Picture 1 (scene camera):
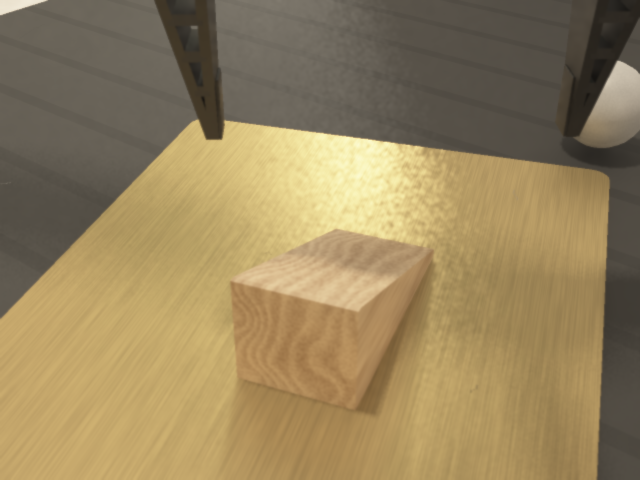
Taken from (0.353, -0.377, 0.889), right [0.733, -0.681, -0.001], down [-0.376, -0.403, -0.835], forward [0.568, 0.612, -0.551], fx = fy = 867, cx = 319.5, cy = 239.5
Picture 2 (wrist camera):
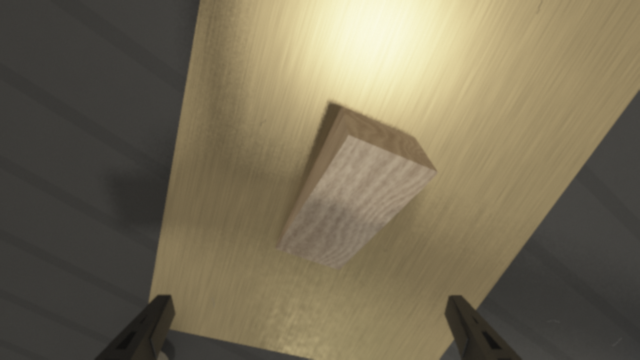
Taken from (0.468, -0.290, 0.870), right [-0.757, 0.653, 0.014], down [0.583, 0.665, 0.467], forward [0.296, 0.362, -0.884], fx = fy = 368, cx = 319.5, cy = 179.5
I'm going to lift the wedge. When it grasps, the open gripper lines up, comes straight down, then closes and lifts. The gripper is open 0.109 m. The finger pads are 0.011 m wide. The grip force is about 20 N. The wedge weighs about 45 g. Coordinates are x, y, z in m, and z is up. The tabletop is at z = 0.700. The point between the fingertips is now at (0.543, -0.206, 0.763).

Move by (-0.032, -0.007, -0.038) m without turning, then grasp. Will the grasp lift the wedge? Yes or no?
No

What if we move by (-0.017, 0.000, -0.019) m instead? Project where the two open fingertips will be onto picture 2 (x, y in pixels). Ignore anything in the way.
(213, 250) and (464, 252)

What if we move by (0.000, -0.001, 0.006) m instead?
(165, 314) and (449, 314)

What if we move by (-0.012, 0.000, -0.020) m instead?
(207, 255) and (455, 256)

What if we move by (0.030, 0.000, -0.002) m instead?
(129, 335) and (384, 335)

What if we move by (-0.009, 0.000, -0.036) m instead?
(211, 236) and (438, 238)

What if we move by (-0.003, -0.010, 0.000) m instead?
(159, 286) and (440, 286)

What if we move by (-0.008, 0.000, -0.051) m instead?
(217, 220) and (428, 221)

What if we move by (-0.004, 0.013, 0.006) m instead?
(200, 329) and (475, 329)
